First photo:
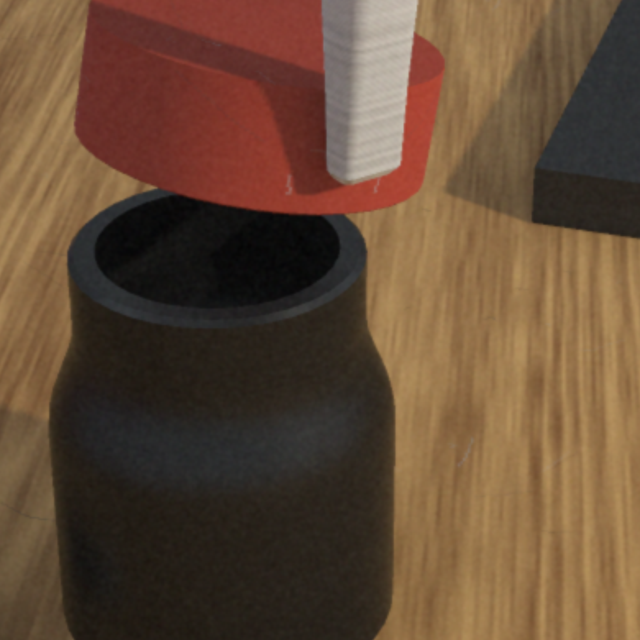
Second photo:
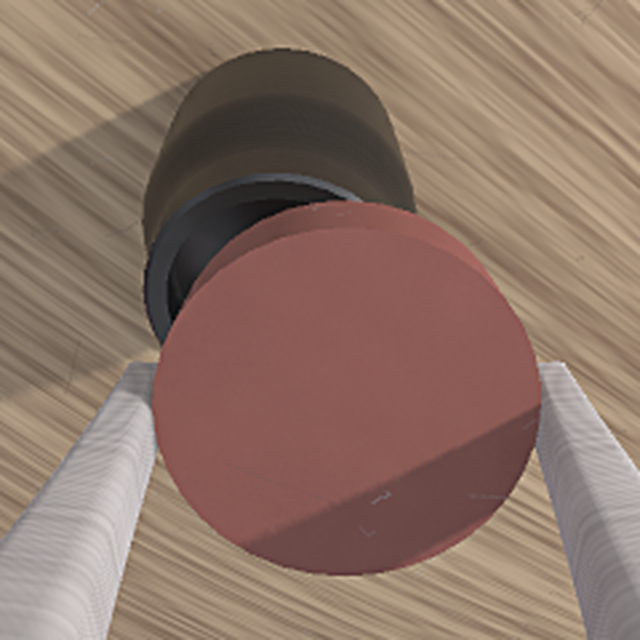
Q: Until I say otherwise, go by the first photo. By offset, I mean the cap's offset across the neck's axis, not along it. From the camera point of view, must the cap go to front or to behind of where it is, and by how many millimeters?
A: To behind, 9.3 mm
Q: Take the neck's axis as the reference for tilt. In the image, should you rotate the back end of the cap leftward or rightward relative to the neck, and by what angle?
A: Leftward, 10°
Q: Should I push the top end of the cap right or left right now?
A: Left
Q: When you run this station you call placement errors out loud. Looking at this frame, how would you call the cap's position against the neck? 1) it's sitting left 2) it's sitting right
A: 2
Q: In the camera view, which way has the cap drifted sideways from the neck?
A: To the right
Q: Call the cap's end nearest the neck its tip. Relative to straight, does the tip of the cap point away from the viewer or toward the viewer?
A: toward
